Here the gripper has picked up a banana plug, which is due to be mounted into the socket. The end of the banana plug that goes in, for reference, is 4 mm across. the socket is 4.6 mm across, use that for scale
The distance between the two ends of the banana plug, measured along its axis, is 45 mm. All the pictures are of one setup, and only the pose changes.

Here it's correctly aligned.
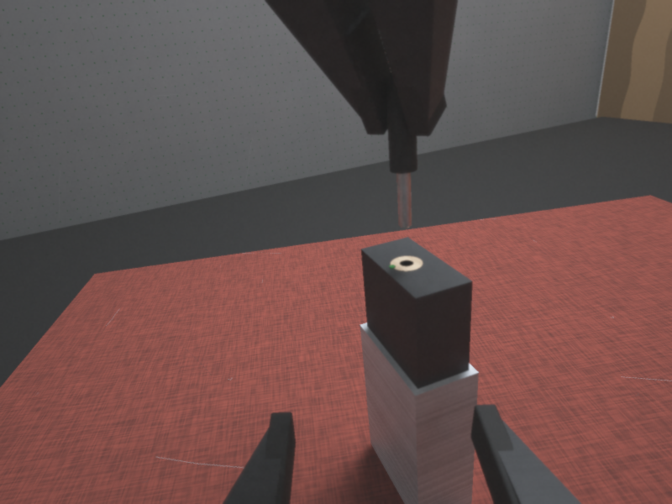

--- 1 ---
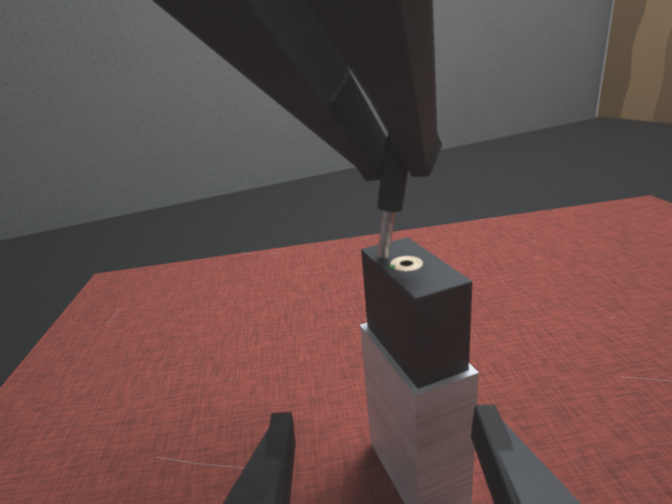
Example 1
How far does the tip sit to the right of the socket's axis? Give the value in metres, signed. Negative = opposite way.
-0.008
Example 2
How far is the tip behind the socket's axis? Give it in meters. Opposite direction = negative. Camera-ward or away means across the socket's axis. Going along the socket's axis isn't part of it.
+0.005
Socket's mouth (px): [406, 263]
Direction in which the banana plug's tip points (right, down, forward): [-0.07, 0.88, 0.48]

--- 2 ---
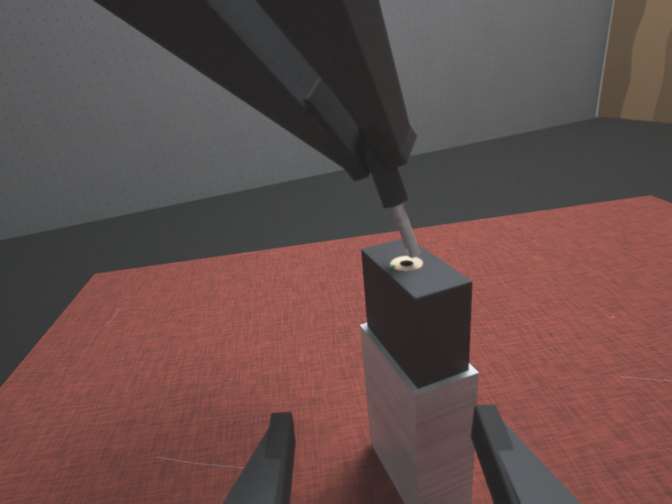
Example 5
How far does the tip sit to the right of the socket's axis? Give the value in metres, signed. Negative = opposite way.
+0.003
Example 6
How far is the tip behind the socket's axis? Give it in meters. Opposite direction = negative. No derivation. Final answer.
-0.002
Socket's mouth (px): [406, 263]
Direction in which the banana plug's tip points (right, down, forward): [0.36, 0.91, 0.19]
